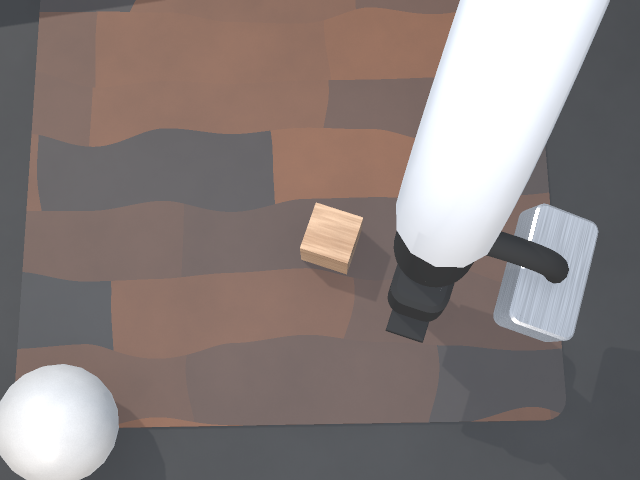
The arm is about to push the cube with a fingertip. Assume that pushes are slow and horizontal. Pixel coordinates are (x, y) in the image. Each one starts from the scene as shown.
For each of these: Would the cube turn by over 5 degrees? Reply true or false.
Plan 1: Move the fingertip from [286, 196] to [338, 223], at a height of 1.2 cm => true
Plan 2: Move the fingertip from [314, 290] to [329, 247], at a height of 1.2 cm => false
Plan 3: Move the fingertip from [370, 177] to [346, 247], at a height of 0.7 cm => true
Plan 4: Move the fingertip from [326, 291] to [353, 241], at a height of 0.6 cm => true
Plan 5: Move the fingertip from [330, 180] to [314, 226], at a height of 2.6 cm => true
